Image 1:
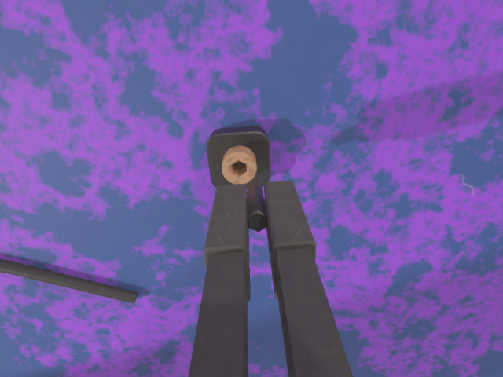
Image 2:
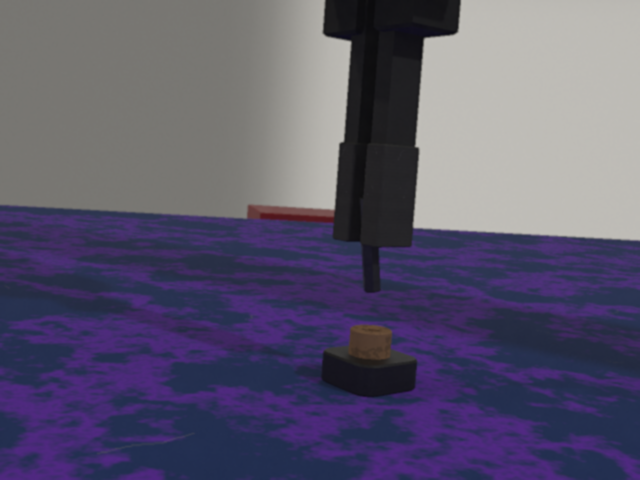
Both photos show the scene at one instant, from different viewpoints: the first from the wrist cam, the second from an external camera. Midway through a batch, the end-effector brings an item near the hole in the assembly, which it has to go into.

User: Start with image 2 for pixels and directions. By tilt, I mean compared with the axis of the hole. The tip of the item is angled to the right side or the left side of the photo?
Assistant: It is angled to the right side.

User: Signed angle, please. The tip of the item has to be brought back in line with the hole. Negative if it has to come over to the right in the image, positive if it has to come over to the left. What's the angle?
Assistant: 6.9°

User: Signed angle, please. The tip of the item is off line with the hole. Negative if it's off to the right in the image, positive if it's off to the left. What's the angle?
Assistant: -6.9°

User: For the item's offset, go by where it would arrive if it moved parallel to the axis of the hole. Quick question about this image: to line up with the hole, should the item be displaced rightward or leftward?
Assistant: It should be displaced rightward.

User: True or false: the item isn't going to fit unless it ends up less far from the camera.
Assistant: True

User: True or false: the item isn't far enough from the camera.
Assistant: False

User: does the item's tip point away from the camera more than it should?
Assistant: yes

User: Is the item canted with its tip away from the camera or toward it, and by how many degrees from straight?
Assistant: Tip away from the camera, 5.3°

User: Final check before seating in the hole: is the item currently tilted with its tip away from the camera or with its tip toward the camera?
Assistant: It is tilted with its tip 5.3° away from the camera.
